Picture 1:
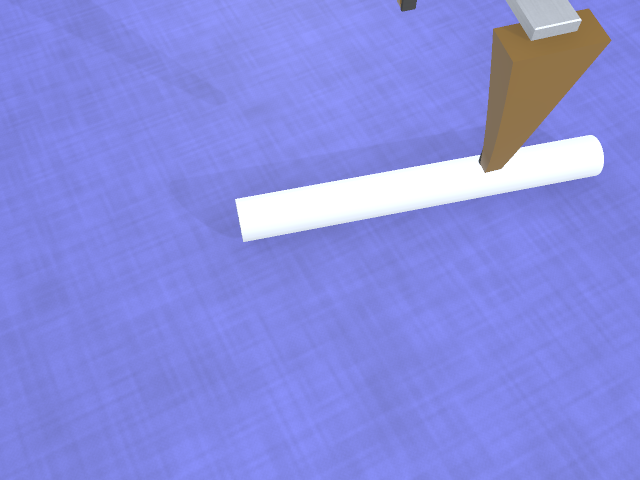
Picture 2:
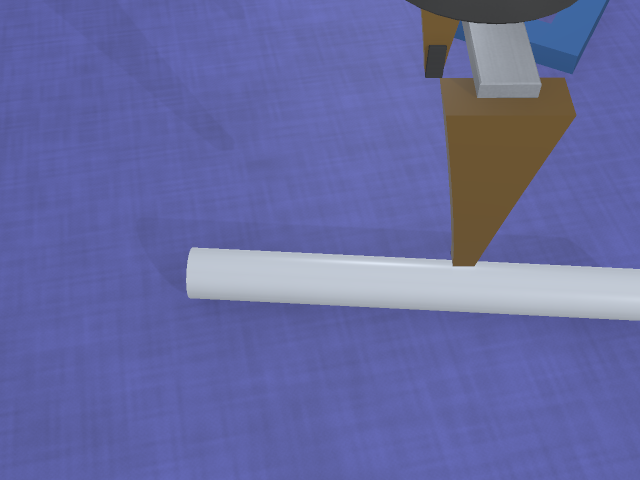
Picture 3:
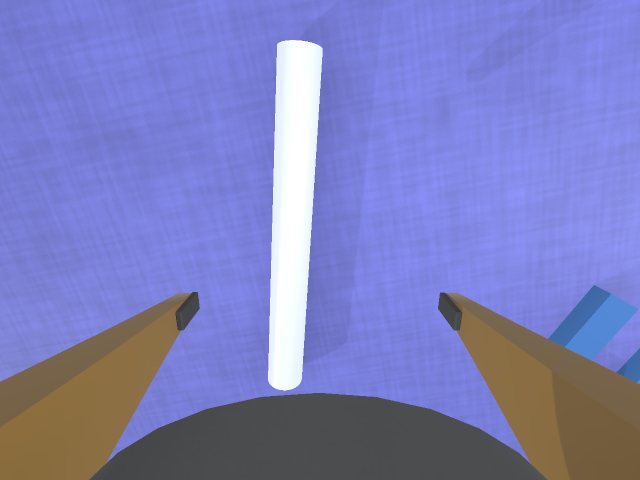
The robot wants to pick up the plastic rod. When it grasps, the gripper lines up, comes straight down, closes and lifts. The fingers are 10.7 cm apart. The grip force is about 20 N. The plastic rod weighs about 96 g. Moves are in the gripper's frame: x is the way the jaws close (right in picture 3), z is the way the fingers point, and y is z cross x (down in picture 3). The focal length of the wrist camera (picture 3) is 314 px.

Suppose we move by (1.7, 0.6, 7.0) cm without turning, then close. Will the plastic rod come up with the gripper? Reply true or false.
true

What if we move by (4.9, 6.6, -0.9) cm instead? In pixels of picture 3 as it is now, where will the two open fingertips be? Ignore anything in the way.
(310, 433) and (533, 433)

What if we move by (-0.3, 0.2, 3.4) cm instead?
(216, 274) and (410, 275)

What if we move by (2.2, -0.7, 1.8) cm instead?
(256, 270) and (471, 271)

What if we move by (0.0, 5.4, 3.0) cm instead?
(227, 360) and (409, 360)
